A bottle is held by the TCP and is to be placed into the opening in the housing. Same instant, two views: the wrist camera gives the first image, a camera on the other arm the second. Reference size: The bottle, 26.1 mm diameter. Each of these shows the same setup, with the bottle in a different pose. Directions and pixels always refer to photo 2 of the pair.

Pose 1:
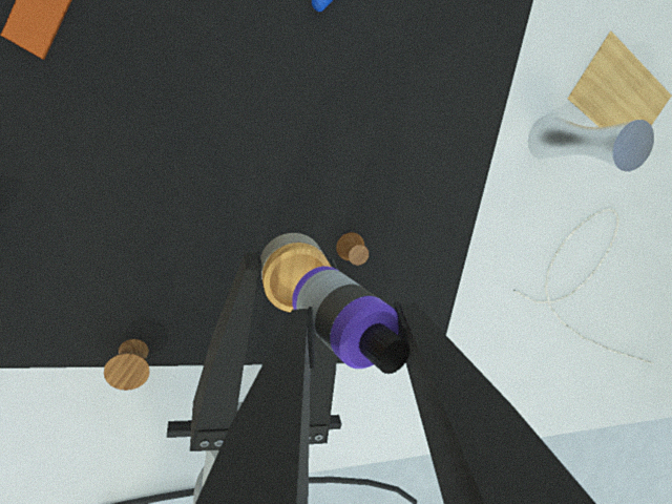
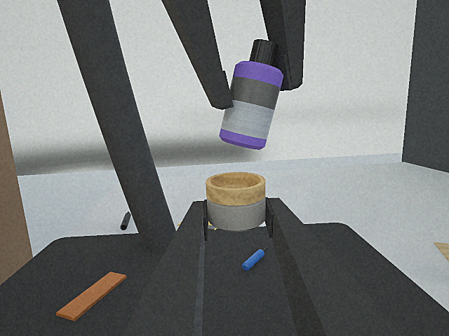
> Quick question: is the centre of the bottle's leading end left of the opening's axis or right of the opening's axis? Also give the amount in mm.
Right, 3.7 mm
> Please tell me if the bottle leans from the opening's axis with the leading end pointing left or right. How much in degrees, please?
Left, 15.2°
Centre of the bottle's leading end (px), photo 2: [241, 144]
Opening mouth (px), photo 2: [235, 180]
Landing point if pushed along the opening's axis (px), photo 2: [241, 177]
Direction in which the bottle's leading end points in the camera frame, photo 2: [-0.23, 0.96, 0.18]
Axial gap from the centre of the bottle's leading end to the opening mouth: 19.2 mm

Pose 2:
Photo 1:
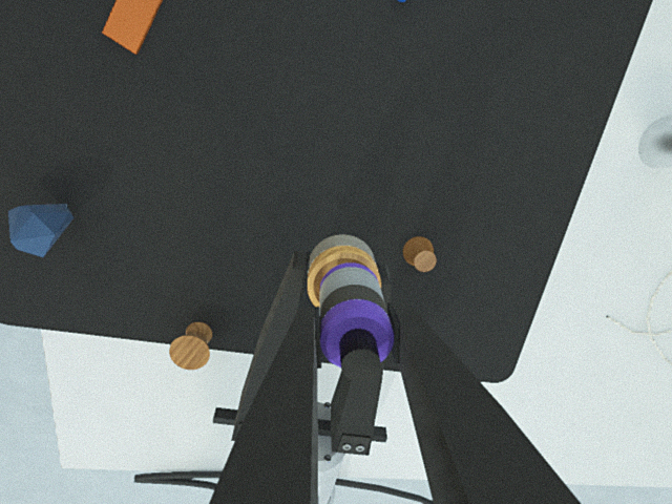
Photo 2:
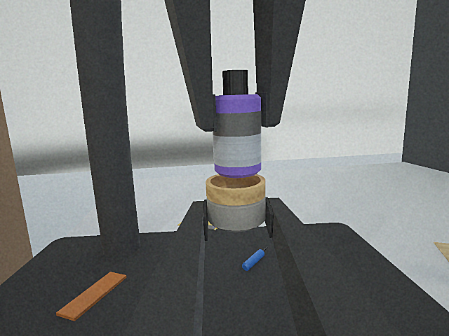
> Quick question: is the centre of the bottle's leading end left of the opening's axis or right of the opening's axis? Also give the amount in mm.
Right, 1.5 mm
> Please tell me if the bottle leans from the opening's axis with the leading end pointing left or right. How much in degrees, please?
0.0°
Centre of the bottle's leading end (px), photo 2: [237, 172]
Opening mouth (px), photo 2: [235, 180]
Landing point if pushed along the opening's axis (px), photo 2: [238, 179]
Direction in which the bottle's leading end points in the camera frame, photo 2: [0.04, 0.96, 0.26]
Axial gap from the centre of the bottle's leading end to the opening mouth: 4.0 mm
